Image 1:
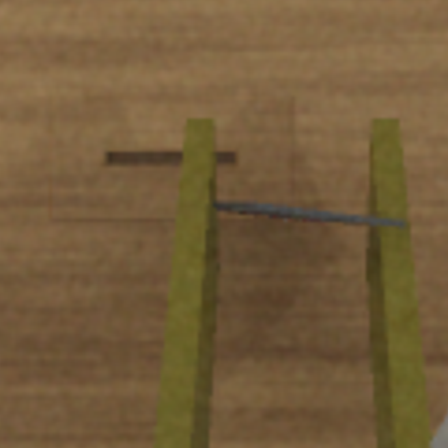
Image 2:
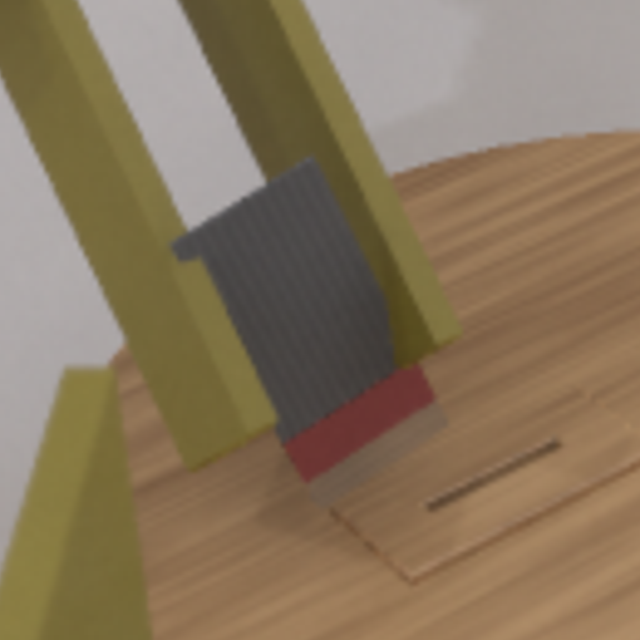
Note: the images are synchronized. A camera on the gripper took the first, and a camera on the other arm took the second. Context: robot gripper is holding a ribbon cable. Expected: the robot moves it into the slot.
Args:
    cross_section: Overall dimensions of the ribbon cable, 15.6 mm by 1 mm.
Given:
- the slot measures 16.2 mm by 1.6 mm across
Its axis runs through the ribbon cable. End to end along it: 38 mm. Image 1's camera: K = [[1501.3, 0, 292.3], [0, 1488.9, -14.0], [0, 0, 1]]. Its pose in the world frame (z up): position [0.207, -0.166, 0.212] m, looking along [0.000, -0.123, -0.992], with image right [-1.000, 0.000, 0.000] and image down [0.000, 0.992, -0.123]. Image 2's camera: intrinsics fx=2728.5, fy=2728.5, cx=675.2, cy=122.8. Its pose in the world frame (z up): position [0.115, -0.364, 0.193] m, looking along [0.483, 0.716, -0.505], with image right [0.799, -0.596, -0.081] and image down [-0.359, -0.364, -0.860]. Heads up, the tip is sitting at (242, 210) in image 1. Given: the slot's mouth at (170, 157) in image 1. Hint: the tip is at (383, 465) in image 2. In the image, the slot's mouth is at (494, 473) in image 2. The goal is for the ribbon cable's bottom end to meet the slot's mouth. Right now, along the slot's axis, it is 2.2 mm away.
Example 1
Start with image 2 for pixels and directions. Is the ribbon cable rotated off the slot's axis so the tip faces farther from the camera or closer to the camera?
Farther
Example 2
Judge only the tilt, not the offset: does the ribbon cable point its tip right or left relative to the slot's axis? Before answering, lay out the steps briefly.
Tip at (383, 465)
30 mm back along its center line: (272, 258)
If it were straight, that would be at (341, 215)
The difference has a component of 73.1 px left
At about 10.6 px/mm, that's 73.1 / 10.6 = 6.9 mm
Its back end leans asin(6.9 / 30) = 13° that way, so its tip points right
So: Right
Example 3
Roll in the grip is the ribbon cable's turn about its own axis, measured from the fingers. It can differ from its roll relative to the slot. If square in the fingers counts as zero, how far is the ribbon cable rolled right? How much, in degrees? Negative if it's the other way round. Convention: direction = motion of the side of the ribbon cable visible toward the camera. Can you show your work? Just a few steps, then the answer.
Across its tip, its midline runs from (318, 507) to (447, 422)
Square in the fingers, that would run from (322, 512) to (443, 418)
So it's rolled about 7° left
So: -7
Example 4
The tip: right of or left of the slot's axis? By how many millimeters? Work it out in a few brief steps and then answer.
Tip at (383, 465), slot at (494, 473)
Gap along the axis ≈ 2.2 mm
Pushed straight in, it lands at (386, 481)
Its miss has a component of 108.3 px left
Scale that way ≈ 9.88 px/mm
Offset = 108.3 / 9.88 = 11.0 mm
So: 11.0 mm left
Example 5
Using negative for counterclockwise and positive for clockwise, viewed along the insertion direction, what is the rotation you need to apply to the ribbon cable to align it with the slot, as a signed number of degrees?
-7°
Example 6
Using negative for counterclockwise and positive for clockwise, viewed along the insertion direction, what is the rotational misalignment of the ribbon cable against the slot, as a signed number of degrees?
+7°
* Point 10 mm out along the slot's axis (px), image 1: (163, 157)
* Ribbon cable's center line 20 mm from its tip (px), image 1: (284, 212)
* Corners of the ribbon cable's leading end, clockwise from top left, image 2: (316, 505), (445, 420), (450, 425), (320, 510)
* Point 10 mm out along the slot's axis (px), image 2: (483, 393)
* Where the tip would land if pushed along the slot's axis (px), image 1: (243, 209)
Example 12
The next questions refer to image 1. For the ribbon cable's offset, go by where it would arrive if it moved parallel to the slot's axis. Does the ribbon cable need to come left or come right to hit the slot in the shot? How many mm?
Left, 9.0 mm
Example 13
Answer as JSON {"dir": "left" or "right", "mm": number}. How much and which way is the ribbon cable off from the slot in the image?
{"dir": "right", "mm": 9.0}
